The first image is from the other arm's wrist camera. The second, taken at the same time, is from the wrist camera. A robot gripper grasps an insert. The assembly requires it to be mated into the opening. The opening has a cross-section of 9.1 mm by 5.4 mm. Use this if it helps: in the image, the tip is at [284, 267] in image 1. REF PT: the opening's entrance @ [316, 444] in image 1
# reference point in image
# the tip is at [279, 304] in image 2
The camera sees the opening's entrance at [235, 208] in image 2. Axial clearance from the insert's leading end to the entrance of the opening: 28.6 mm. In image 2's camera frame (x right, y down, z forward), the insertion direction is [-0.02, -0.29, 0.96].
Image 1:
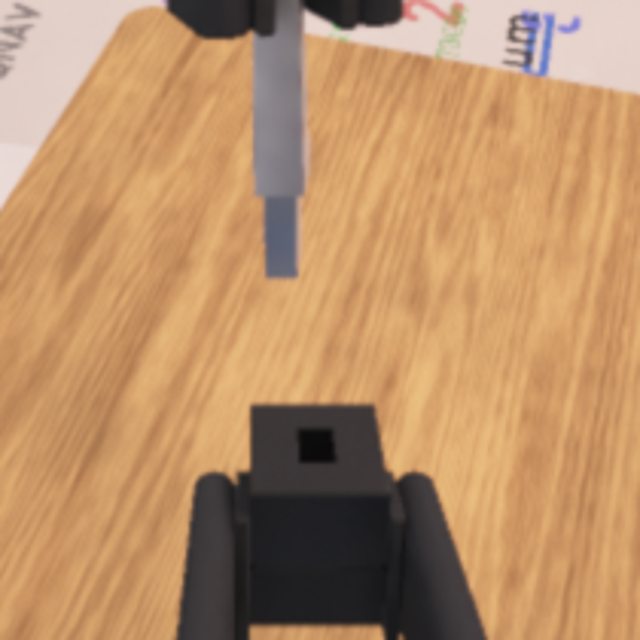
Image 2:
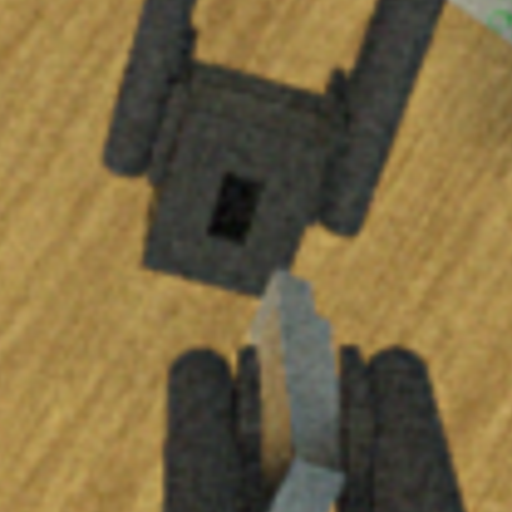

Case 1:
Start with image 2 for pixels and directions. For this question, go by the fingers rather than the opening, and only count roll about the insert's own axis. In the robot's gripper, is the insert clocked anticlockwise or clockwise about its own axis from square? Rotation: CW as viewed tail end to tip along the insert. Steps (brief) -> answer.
Across its tip, its midline runs from [263, 298] to [296, 310]
Square in the fingers, that would run from [261, 304] to [297, 304]
So it's rolled about 22° clockwise
Answer: Clockwise

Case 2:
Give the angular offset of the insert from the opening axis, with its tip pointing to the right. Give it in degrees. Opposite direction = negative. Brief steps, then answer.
Tip at [279, 304]
30 mm back along its center line: [295, 433]
If it were straight, that would be at [288, 426]
The difference has a component of 6.8 px to the right
At about 10.34 px/mm, that's 6.8 / 10.34 = 0.7 mm
Its tail end leans asin(0.7 / 30) = 1° that way, so its tip points to the left
Answer: -1

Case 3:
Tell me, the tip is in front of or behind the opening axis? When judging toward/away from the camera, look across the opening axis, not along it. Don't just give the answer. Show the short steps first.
Image 2: tip at [279, 304], opening at [235, 208]
Image 1: tip at [284, 267], opening at [316, 444]
Let g be the gap along the axis, d the offset away from image 2's camera, and s the offset to the right in image 2
s ≈ 4.9 mm
In image 2 it looks 10.9 mm out along the axis: 0.34 g + 0.94 d - 0.03 s = 10.9
In image 1 it looks 23.3 mm out along the axis: 0.83 g + 0.52 d - 0.22 s = 23.3
Solving: g = 28.5 mm, d = 1.5 mm
Answer: Behind

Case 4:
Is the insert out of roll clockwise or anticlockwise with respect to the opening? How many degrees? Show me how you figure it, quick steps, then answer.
Across its tip, its midline runs from [263, 298] to [296, 310]
Matched to the opening, that would run from [262, 299] to [296, 308]
So it's rolled about 6° clockwise
Answer: 6° clockwise

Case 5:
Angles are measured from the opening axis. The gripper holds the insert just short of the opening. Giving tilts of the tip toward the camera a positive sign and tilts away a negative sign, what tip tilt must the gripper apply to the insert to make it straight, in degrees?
-2°
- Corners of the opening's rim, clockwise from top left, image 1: [297, 427], [332, 427], [336, 463], [299, 463]
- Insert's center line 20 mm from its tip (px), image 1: [281, 120]
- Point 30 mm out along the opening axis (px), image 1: [322, 257]
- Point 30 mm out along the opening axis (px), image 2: [236, 299]
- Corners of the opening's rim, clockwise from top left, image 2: [225, 170], [265, 181], [245, 245], [205, 234]
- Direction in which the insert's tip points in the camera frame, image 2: [-0.04, -0.31, 0.95]
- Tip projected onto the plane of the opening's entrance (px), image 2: [273, 217]
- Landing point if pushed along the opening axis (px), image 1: [281, 445]
